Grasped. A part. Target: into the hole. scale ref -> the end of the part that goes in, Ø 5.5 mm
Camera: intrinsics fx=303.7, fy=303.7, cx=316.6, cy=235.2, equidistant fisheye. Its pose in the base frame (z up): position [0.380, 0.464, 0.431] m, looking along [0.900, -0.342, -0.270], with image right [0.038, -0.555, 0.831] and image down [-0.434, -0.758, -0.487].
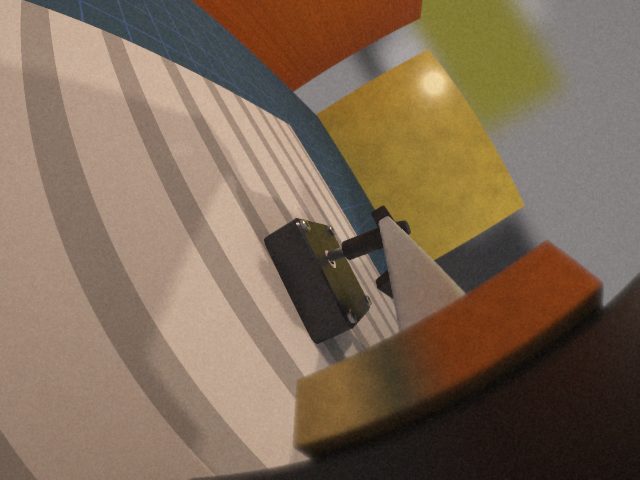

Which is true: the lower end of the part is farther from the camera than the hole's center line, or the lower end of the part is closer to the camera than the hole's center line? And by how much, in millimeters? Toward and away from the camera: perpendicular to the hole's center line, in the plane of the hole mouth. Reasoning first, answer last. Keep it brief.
Tip at [329, 257], hole at [330, 259]
Gap along the axis ≈ 0.7 mm
Pushed straight in, it lands at [328, 257]
Its miss has a component of 1.7 px closer to the camera
Scale that way ≈ 0.52 px/mm
Offset = 1.7 / 0.52 = 3.3 mm
So: 3.3 mm closer

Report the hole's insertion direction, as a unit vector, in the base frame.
[0.00, 0.00, -1.00]

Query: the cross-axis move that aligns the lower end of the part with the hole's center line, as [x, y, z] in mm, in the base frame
[2.3, -2.6, 0.0]

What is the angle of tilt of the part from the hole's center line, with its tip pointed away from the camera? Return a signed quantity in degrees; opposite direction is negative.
13

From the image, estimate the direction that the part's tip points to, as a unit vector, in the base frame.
[0.26, 0.02, -0.97]

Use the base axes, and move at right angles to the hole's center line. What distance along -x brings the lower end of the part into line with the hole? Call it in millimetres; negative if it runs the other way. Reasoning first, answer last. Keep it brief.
Move down in the image ≈ 1.3 mm, along [-0.44, -0.90, 0.00]
Move farther from the camera ≈ 3.2 mm, along [0.90, -0.44, 0.00]
x: 1.3 × -0.44 + 3.2 × 0.9 = 2.3 mm
So: -2.3

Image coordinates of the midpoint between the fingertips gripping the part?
[389, 229]

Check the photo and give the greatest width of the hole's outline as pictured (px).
12

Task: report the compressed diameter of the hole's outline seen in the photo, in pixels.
3

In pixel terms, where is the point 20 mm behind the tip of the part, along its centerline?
[362, 244]

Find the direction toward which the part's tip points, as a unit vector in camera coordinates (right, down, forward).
[-0.80, 0.34, 0.49]

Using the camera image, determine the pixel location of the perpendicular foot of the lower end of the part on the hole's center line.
[331, 258]
